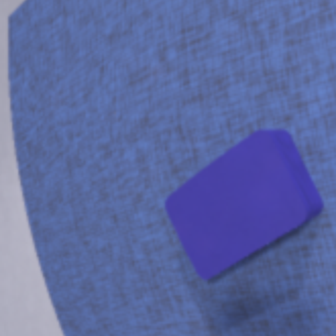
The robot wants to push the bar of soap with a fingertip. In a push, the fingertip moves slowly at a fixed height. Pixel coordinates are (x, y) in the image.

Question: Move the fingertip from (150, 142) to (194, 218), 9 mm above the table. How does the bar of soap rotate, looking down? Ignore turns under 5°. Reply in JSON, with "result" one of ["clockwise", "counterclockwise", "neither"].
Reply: {"result": "counterclockwise"}
